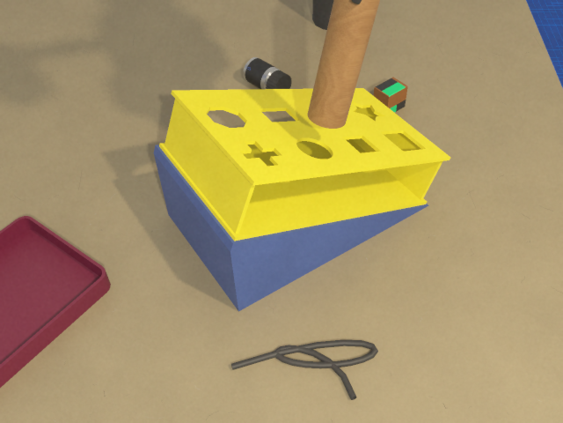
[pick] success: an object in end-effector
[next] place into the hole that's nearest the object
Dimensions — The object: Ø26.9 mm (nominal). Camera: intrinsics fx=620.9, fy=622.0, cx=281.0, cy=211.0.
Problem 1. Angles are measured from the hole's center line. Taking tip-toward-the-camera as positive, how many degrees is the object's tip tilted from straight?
-6 degrees

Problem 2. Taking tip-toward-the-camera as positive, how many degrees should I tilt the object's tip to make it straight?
6 degrees

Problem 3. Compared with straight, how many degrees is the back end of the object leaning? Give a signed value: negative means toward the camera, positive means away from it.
-6°

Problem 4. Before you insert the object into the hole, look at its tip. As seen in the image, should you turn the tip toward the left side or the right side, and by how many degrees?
The left side, 6 degrees

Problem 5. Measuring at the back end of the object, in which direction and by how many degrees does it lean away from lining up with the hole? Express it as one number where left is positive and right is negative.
+6°
